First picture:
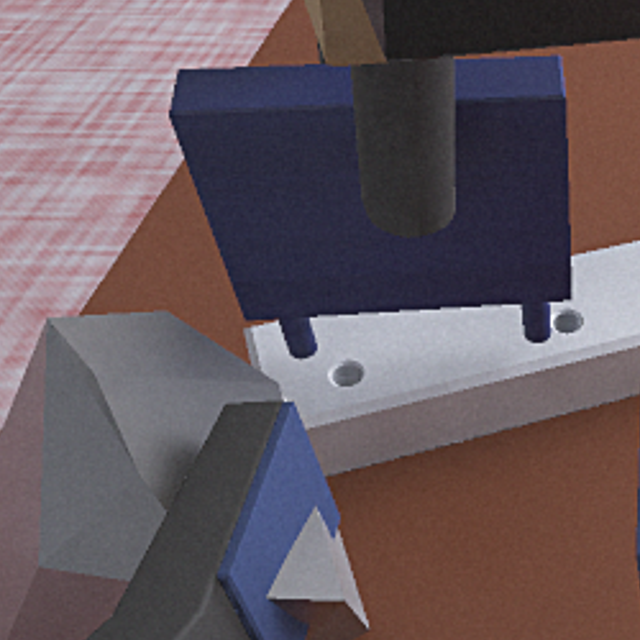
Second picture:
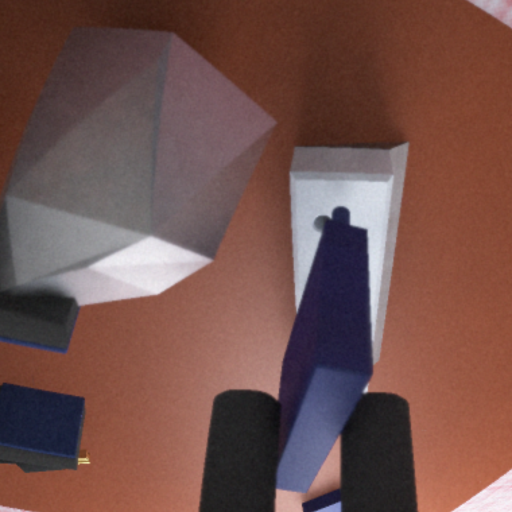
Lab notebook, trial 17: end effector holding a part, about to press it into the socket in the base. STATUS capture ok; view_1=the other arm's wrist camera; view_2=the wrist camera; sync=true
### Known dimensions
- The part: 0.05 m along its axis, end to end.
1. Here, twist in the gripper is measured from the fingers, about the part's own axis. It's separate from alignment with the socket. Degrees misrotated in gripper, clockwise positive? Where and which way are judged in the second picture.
+14°

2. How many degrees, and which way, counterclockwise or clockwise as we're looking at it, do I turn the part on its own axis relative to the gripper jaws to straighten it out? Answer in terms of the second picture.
14 degrees counterclockwise

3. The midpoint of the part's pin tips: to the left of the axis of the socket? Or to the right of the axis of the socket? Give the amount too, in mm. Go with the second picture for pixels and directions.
0 mm

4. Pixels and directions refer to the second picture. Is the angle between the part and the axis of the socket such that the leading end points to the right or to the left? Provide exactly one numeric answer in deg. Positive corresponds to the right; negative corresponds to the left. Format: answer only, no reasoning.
1

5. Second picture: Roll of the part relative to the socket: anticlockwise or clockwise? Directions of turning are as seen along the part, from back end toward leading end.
Clockwise

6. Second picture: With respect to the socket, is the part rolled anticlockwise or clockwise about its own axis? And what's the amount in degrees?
14° clockwise

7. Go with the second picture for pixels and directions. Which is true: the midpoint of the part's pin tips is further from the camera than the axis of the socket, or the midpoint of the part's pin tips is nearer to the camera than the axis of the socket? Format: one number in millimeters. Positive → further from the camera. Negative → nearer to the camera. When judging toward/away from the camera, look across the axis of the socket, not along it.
-6

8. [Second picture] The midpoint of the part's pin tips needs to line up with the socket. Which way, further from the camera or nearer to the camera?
Further
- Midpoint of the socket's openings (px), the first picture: (459, 346)
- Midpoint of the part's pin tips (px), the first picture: (422, 343)
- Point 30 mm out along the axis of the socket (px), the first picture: (442, 205)
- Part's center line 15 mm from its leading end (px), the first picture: (409, 277)
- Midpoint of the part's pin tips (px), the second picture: (321, 270)
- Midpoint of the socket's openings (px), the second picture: (322, 278)
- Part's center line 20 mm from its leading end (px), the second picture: (317, 327)
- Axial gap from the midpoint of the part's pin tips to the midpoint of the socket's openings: 3 mm
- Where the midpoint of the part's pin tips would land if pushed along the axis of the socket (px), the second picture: (321, 262)
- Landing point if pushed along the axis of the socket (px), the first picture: (424, 356)

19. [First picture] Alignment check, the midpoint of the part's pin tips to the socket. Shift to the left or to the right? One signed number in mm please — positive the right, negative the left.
6

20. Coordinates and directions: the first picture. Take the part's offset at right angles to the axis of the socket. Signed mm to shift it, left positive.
-6 mm
